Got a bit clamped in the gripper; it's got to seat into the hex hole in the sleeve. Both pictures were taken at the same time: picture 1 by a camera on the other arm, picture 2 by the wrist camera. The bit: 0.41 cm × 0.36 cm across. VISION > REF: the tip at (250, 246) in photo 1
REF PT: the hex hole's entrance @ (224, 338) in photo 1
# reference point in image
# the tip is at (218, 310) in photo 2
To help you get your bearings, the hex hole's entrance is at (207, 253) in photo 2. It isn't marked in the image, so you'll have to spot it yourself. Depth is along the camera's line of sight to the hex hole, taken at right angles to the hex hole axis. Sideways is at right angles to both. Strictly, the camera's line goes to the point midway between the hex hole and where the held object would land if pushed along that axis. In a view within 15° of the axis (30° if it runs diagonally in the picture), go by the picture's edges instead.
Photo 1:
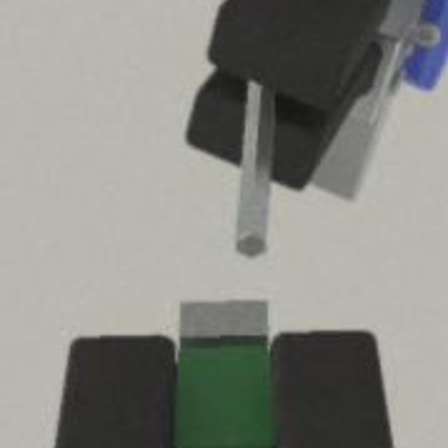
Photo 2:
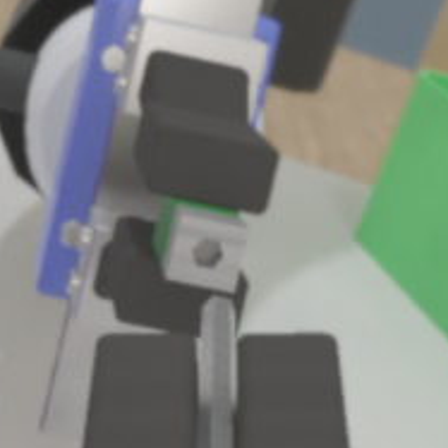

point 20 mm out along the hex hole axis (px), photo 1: (224, 235)
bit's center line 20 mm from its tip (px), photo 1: (258, 144)
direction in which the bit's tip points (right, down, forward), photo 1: [-0.04, 0.52, -0.86]
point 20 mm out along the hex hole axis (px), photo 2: (227, 292)
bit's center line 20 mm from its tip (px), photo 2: (217, 368)
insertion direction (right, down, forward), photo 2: [-0.12, -0.07, 0.99]
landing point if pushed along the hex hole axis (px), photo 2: (202, 275)
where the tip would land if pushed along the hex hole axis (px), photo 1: (253, 337)
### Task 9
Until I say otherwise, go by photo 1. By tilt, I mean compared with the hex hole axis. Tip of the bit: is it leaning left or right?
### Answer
Left.
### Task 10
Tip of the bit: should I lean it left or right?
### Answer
Right.
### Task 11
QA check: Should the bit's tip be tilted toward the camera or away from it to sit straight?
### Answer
The tip should be tilted 7° toward the camera.
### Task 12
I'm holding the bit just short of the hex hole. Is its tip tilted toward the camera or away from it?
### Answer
Away from the camera.
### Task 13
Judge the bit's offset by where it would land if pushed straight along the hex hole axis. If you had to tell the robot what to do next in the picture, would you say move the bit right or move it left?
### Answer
I'd say move it left.
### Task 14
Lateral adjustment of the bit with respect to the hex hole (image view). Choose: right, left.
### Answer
Left
